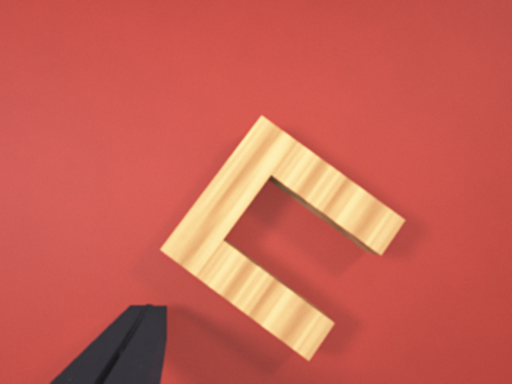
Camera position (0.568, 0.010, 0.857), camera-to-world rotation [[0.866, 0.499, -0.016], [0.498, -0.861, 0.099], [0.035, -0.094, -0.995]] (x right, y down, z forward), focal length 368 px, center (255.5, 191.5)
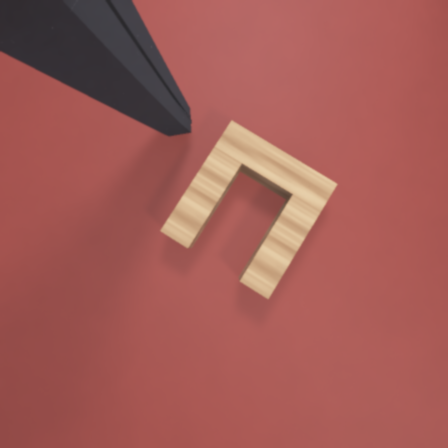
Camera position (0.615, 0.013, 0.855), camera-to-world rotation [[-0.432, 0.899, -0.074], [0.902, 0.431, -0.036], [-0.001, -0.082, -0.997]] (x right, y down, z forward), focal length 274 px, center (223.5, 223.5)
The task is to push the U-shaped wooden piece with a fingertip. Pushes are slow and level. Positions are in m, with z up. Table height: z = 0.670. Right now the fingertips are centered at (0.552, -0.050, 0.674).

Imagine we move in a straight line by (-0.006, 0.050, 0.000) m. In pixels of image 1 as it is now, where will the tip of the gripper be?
(192, 222)

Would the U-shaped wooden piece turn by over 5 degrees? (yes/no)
yes
